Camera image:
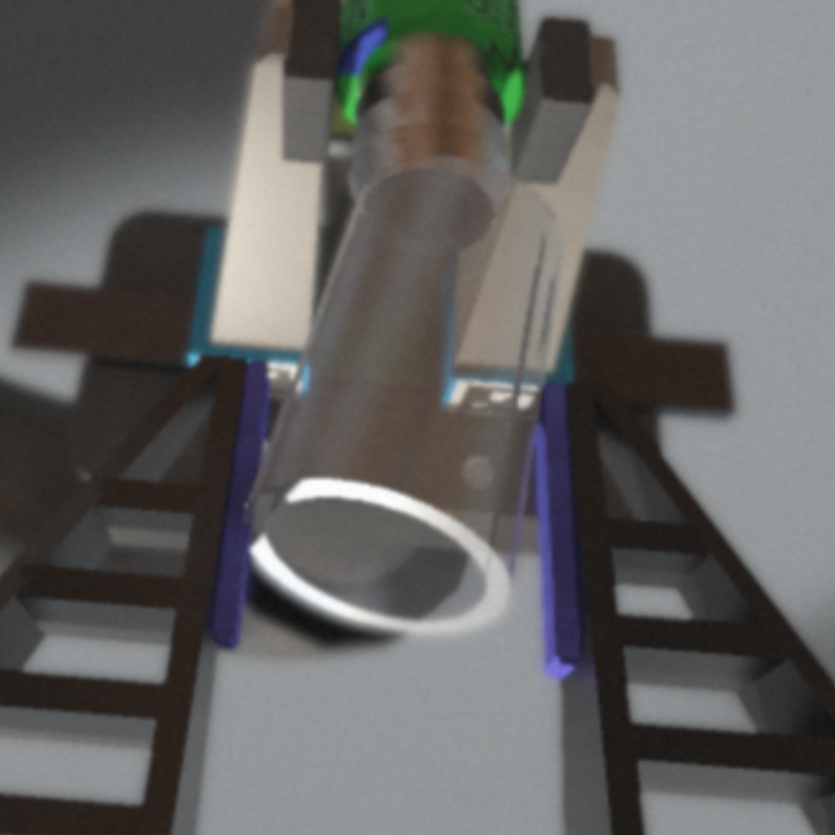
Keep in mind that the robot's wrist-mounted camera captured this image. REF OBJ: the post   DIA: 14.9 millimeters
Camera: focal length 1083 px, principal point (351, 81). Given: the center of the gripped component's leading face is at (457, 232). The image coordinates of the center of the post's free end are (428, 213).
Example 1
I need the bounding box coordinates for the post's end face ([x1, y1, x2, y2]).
[364, 168, 493, 256]
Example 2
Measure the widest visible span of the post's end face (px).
130 px
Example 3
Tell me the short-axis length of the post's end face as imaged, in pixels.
87 px
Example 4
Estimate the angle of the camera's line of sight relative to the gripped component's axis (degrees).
47°
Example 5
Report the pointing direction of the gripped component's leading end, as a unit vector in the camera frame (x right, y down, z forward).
[0.26, -0.61, 0.75]
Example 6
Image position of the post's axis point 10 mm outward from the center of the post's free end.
(427, 303)
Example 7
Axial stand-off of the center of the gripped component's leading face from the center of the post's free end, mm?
2 mm
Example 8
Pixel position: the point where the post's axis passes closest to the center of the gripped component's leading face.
(428, 230)
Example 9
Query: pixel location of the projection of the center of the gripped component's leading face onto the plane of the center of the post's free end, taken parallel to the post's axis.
(457, 216)
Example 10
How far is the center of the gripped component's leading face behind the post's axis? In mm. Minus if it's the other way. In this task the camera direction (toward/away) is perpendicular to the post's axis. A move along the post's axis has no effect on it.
0
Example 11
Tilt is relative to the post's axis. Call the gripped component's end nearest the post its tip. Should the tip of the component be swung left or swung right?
It should be swung left.
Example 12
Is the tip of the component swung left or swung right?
It's swung right.
